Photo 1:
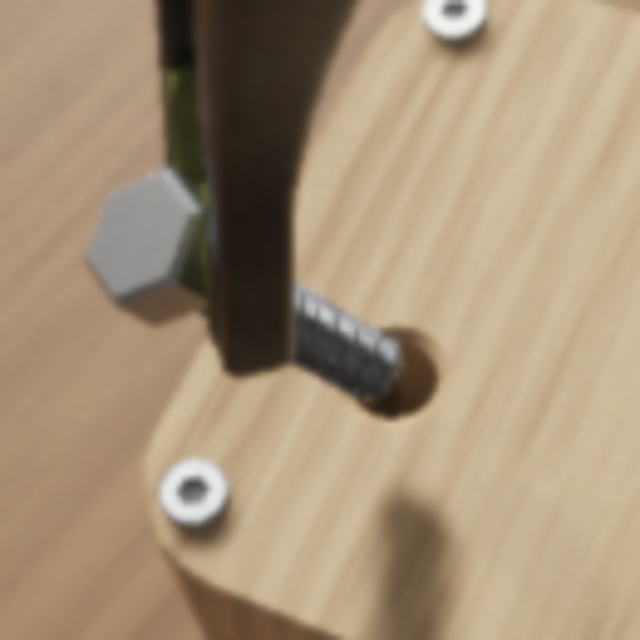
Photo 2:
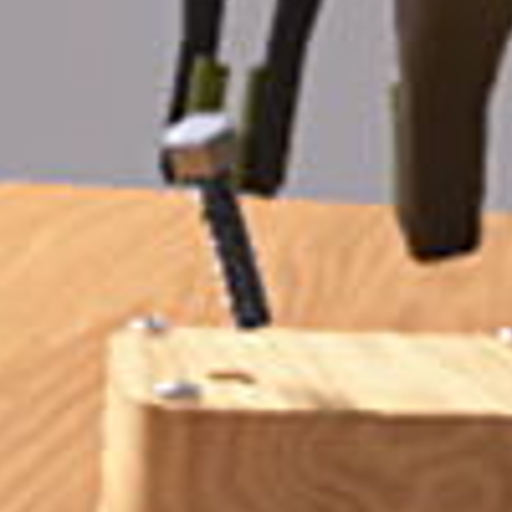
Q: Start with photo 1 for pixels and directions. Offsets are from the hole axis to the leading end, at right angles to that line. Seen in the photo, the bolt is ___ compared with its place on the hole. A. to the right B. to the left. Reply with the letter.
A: B
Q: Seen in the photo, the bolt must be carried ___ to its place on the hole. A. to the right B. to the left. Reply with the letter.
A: A
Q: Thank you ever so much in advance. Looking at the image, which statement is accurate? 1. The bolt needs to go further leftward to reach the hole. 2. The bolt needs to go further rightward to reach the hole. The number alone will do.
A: 2
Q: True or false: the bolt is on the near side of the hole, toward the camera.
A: True
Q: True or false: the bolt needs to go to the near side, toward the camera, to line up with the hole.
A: False
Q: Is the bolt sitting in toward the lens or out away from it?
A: in
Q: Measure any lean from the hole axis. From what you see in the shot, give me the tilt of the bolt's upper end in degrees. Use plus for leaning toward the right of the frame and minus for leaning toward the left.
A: -26°
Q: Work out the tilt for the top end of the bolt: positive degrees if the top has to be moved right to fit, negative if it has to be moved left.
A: +26°
